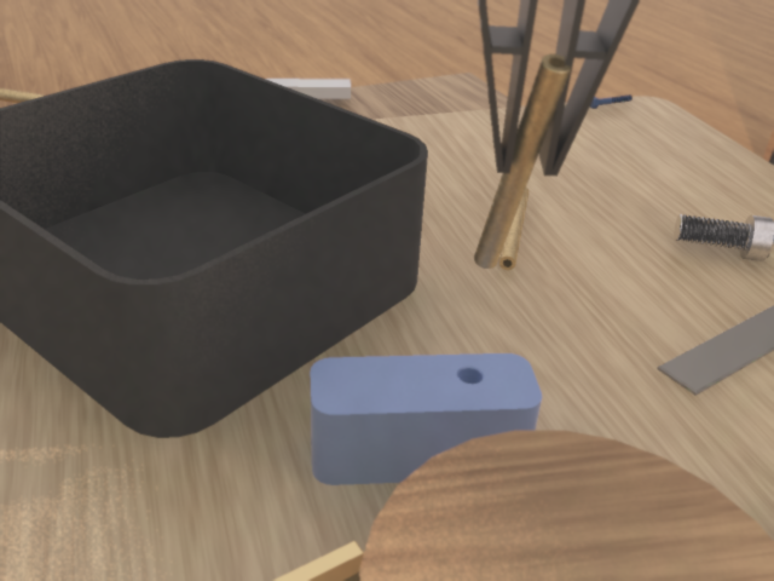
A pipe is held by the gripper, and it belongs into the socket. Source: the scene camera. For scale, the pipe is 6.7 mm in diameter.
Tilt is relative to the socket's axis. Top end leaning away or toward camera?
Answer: toward
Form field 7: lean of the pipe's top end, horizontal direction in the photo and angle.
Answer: Right, 8°
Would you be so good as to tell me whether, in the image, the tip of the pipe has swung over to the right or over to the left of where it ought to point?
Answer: It has swung 8° over to the left.
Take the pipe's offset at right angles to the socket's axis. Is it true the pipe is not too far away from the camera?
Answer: No
